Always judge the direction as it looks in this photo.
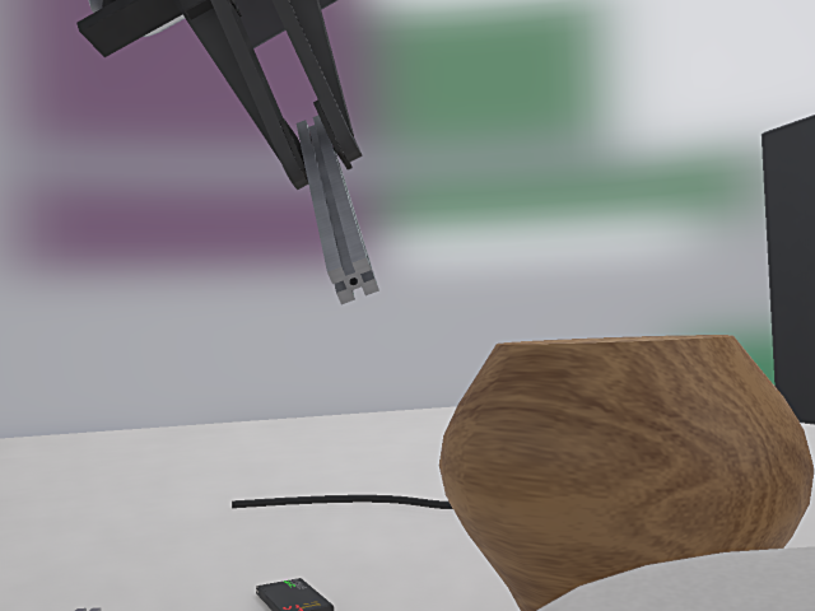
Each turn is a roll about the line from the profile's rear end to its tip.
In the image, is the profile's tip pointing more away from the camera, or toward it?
toward

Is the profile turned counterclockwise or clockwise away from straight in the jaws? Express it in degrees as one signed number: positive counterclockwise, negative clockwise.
-8

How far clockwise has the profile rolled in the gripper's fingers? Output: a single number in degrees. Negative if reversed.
8
